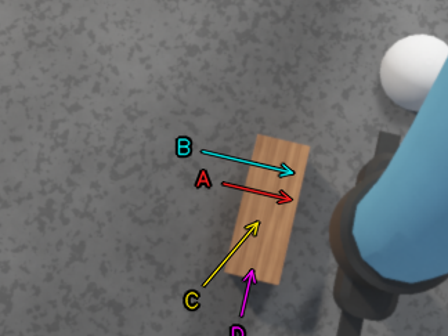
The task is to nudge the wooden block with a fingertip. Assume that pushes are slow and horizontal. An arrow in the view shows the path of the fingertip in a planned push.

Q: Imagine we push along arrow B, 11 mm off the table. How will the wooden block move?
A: It slides, and turns clockwise by about 35° (seen from above).

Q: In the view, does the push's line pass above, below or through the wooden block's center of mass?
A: Above it

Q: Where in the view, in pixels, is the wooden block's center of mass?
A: (267, 210)

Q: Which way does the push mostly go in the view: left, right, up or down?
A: right

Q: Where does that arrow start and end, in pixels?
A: From (202, 151) to (292, 172)
